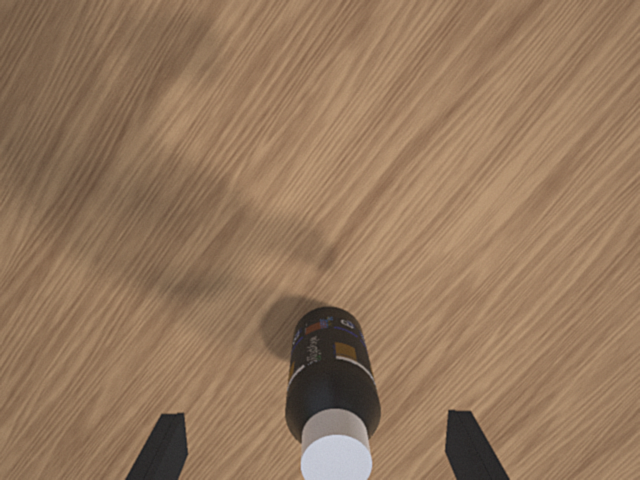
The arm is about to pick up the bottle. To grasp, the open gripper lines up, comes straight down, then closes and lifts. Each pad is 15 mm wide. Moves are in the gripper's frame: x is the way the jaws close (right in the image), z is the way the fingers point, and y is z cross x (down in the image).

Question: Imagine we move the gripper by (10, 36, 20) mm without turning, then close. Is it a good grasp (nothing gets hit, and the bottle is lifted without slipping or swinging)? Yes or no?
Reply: No

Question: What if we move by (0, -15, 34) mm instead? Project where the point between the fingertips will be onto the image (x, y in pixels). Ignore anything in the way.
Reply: (316, 335)

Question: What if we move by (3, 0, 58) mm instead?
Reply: (322, 340)

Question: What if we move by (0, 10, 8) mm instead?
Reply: (316, 440)

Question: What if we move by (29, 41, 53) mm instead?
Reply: (380, 426)

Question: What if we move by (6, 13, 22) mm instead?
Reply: (334, 420)

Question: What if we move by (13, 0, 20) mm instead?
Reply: (352, 391)
